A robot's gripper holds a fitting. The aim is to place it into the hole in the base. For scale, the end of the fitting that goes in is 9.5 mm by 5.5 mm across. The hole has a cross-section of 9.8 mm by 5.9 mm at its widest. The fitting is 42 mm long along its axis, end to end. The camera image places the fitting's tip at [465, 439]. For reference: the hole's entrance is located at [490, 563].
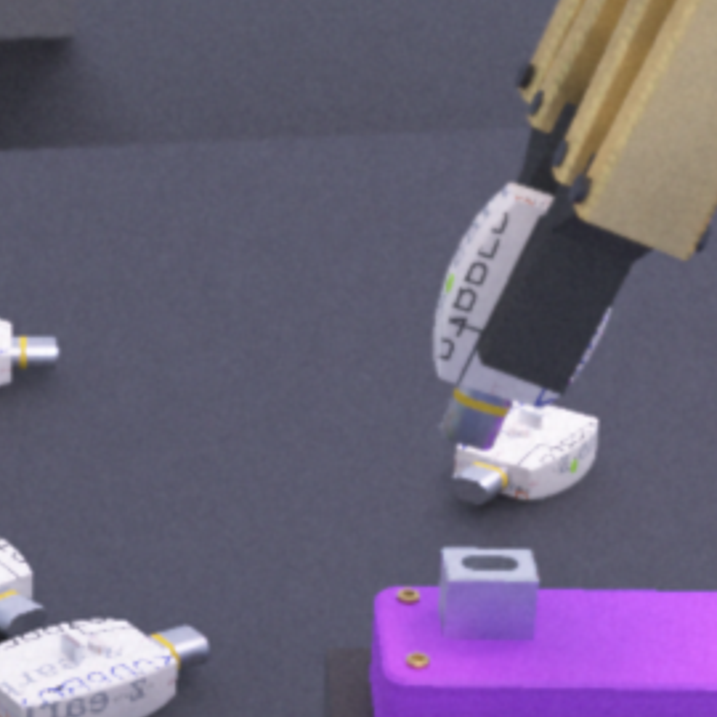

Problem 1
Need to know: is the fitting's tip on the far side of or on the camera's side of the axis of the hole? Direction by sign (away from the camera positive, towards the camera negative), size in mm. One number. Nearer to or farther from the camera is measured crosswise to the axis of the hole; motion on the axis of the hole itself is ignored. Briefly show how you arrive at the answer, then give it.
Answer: Tip at [465, 439], hole at [490, 563]
Gap along the axis ≈ 23.4 mm
Pushed straight in, it lands at [456, 569]
Its miss has a component of 9.3 px towards the camera
Scale that way ≈ 2.73 px/mm
Offset = 9.3 / 2.73 = 3.4 mm
So: -3.4

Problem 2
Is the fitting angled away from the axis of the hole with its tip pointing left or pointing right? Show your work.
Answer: Tip at [465, 439]
10 mm back along its center line: [488, 386]
If it were straight, that would be at [469, 382]
The difference has a component of 19.1 px right
At about 6.25 px/mm, that's 19.1 / 6.25 = 3.1 mm
Its top leans asin(3.1 / 10) = 18° that way, so its tip points left
So: Left

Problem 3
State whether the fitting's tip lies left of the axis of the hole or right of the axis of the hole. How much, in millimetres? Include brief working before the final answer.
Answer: Tip at [465, 439], hole at [490, 563]
Gap along the axis ≈ 23.4 mm
Pushed straight in, it lands at [456, 569]
Its miss has a component of 33.6 px left
Scale that way ≈ 6.08 px/mm
Offset = 33.6 / 6.08 = 5.5 mm
So: 5.5 mm left

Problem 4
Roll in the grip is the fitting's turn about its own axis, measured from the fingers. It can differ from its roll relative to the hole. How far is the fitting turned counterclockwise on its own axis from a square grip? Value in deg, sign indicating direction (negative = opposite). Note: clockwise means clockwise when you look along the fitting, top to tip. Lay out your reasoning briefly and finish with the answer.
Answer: Across its tip, its midline runs from [439, 432] to [490, 447]
Square in the fingers, that would run from [439, 432] to [490, 447]
So it's rolled about 0°
So: 0
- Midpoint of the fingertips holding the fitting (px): [510, 348]
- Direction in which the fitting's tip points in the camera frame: [-0.37, 0.87, 0.32]
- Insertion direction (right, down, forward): [-0.07, 0.93, 0.36]
